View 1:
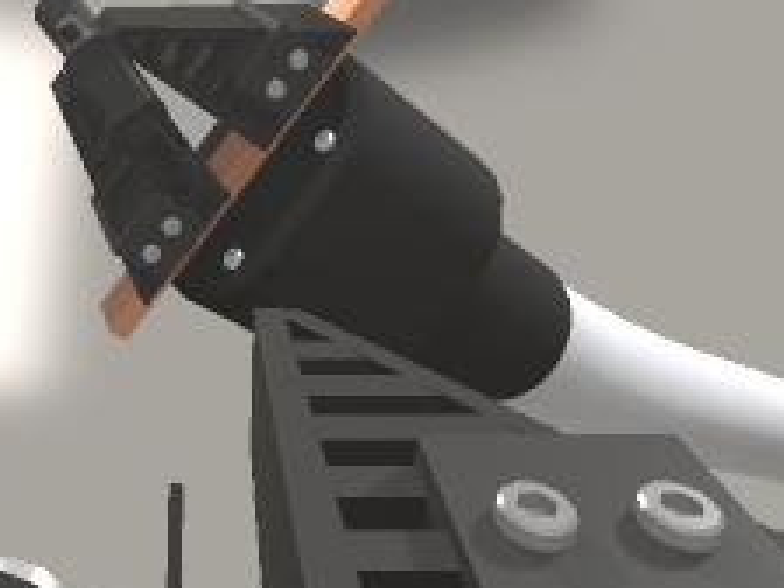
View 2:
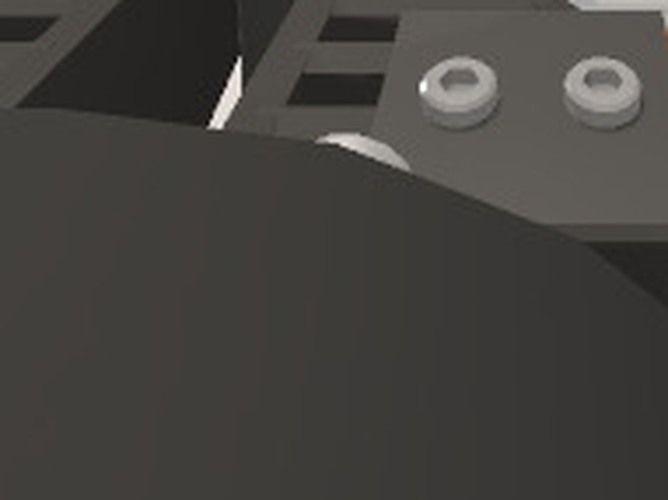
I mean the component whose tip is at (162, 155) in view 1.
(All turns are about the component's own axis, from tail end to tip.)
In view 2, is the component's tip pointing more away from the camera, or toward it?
Away
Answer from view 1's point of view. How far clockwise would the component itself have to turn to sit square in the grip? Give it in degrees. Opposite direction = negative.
-18
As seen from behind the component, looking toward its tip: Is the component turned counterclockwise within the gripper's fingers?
Yes
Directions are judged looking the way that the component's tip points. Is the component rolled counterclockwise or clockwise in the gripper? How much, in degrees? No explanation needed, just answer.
18 degrees counterclockwise
